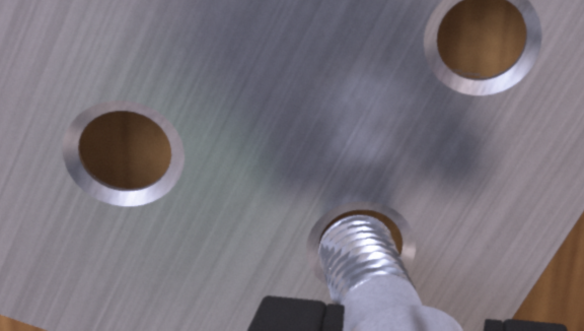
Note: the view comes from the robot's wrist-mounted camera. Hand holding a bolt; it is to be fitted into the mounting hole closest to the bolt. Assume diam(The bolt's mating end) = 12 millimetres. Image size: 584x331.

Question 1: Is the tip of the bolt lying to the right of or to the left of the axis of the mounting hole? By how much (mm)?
Left, 1 mm
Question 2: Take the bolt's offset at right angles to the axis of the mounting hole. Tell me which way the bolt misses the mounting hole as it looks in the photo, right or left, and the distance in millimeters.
Left, 1 millimeter
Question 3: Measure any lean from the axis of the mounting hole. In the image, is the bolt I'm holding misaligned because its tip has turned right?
No
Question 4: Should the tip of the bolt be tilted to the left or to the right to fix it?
The tip should be tilted to the right.
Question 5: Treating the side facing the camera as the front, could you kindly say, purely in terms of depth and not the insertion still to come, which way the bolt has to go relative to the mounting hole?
Toward the back
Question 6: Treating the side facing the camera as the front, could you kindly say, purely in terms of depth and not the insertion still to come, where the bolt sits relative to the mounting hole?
In front of it
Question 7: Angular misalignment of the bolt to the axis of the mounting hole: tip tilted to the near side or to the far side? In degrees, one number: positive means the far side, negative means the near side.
-1
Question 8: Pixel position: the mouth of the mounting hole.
(361, 249)
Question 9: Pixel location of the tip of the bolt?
(354, 246)
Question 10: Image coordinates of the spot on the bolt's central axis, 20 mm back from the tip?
(384, 324)
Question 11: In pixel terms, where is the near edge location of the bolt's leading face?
(352, 214)
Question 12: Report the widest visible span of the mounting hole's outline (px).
85 px
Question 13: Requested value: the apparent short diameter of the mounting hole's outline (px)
71 px
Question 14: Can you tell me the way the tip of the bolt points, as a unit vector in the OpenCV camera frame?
[-0.26, -0.38, 0.89]
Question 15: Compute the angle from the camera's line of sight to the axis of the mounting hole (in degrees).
33 deg
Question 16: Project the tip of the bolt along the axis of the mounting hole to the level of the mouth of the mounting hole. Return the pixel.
(354, 239)
